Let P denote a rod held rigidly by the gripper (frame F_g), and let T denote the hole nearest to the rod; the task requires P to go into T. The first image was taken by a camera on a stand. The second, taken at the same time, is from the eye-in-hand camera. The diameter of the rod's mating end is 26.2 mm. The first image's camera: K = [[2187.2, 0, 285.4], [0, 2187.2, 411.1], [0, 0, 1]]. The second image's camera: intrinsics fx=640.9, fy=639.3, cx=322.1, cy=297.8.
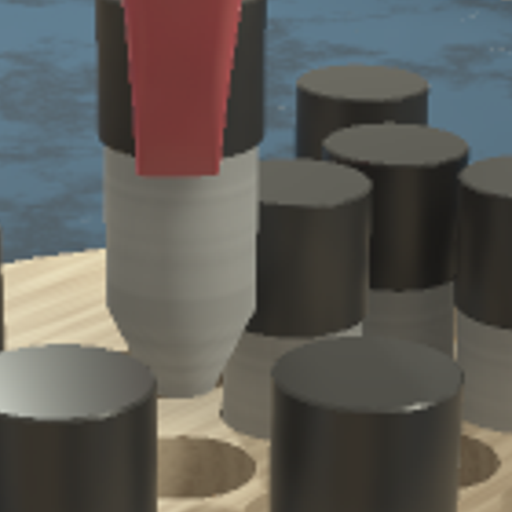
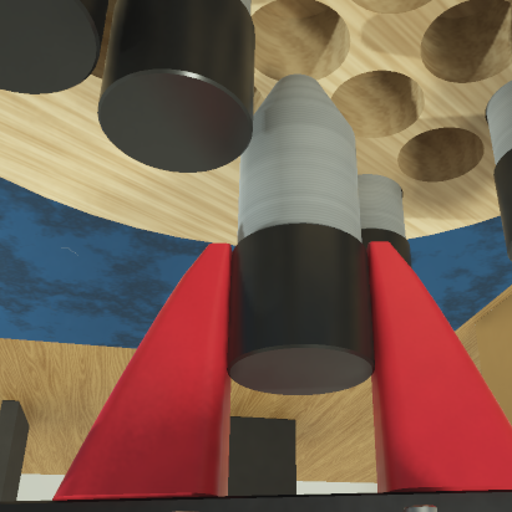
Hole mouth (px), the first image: [181, 466]
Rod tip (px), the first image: [181, 385]
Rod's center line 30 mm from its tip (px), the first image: [181, 226]
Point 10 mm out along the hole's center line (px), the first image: [181, 416]
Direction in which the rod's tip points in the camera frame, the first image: [-0.02, 0.91, 0.40]
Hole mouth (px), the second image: [296, 43]
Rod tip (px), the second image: [297, 92]
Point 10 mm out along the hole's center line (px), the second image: [296, 73]
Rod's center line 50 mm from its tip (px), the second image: [300, 275]
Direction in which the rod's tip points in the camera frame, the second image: [-0.03, -0.90, 0.44]
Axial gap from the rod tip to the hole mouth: 16 mm
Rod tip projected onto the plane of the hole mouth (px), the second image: [297, 43]
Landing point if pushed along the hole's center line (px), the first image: [181, 467]
